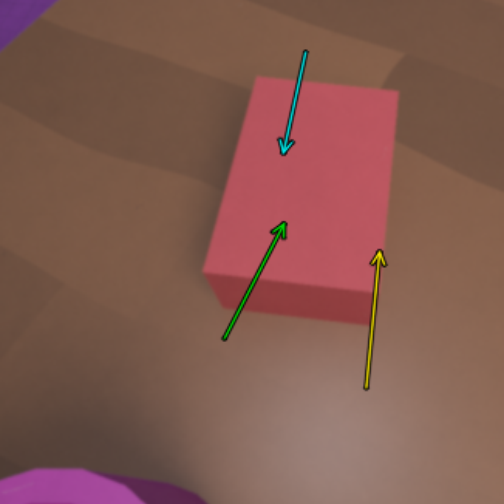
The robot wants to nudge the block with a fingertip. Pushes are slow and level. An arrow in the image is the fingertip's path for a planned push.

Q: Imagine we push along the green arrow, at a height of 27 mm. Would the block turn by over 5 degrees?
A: No
